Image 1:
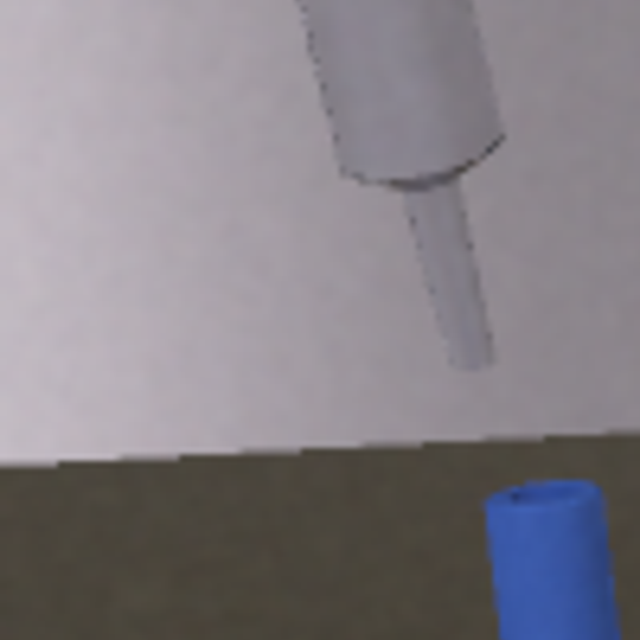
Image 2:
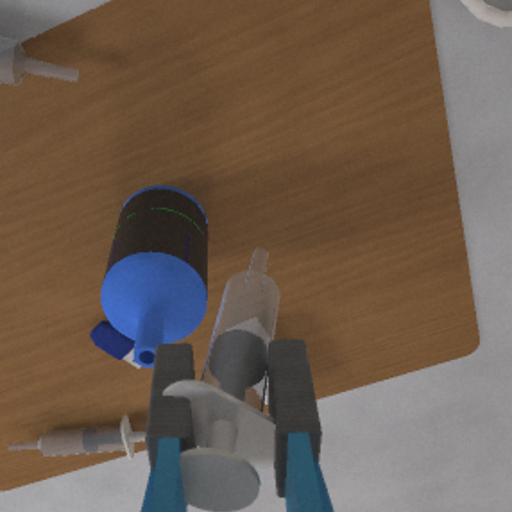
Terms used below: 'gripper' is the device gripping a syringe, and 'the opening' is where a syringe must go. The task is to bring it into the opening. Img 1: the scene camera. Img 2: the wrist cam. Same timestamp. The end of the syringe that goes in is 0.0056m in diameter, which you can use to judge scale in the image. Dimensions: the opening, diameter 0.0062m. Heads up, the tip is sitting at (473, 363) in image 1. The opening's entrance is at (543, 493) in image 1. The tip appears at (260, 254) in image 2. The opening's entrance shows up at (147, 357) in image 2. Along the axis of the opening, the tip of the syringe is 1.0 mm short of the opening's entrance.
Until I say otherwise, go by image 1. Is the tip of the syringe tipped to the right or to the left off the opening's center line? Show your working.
Tip at (473, 363)
30 mm back along its center line: (403, 75)
If it were straight, that would be at (437, 61)
The difference has a component of 34.5 px to the left
At about 10.74 px/mm, that's 34.5 / 10.74 = 3.2 mm
Its rear end leans asin(3.2 / 30) = 6° that way, so its tip points to the right
=> right

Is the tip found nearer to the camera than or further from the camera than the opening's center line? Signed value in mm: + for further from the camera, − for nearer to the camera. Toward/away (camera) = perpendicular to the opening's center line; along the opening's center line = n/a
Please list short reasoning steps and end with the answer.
Image 1: tip at (473, 363), opening at (543, 493)
Image 2: tip at (260, 254), opening at (147, 357)
Let g be the gap along the axis, d the offset away from image 1's camera, and s the offset to the right in image 1
s ≈ -4.8 mm
In image 1 it looks 13.4 mm out along the axis: 0.98 g + 0.22 d = 13.4
In image 2 it looks -36.5 mm out along the axis: 0.65 g - 0.61 d + 0.45 s = -36.5
Solving: g = 0.8 mm, d = 57.2 mm
=> 57.2

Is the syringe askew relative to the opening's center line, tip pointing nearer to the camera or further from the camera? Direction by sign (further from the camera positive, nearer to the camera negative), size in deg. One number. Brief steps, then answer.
If it were straight, the syringe would be seen about 79° from end-on
It's seen about 72° from end-on
Its rear end leans 79 - 72 = 7° nearer to the camera, so its tip points further from the camera
=> 7

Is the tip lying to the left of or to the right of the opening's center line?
left
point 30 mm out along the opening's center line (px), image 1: (503, 162)
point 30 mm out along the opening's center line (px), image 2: (139, 418)
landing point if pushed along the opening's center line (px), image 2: (260, 252)
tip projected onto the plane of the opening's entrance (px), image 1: (475, 373)

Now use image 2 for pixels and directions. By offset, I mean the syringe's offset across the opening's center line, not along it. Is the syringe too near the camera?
Yes

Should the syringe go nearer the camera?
No
